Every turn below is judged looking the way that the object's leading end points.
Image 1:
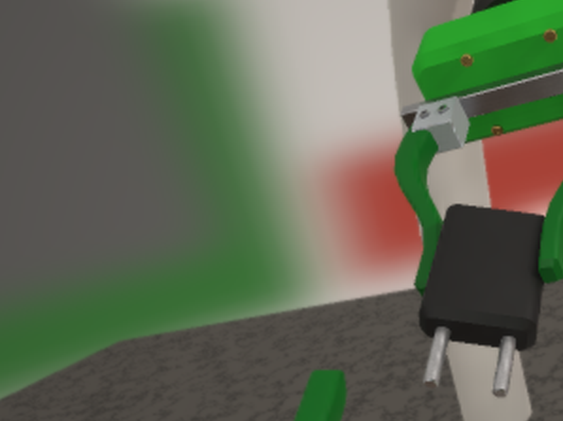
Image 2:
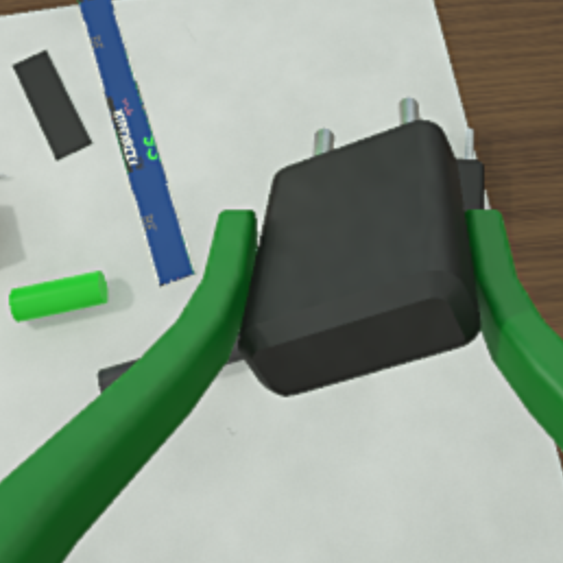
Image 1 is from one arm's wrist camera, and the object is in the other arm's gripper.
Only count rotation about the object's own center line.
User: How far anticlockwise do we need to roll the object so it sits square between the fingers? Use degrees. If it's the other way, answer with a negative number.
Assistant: -23.3

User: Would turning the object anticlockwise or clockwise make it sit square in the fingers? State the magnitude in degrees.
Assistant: Clockwise, 23.3°
